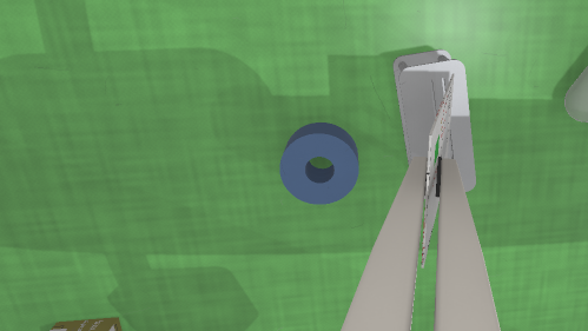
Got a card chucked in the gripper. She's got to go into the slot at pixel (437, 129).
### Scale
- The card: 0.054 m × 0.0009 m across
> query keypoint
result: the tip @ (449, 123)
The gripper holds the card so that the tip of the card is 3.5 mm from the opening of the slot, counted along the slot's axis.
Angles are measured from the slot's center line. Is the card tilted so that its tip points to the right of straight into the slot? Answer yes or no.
yes
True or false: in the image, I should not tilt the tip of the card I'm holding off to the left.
False
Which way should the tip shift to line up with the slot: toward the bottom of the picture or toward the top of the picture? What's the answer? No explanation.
down
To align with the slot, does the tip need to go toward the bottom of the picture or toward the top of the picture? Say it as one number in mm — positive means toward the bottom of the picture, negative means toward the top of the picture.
+4.1
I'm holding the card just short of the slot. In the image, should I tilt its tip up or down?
Down
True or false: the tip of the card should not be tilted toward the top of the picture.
True
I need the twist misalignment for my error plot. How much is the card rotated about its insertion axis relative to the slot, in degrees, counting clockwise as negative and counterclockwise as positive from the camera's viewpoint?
-10°
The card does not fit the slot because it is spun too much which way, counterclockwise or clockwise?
clockwise
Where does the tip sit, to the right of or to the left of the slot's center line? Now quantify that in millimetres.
right, 5.7 mm
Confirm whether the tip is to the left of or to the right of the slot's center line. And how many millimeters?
right, 5.7 mm
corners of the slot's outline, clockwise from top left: (430, 81), (432, 81), (444, 172), (441, 173)
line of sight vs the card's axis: 21 degrees
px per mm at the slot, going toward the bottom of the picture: 1.8
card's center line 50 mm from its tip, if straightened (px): (474, 159)
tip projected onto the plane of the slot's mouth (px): (448, 121)
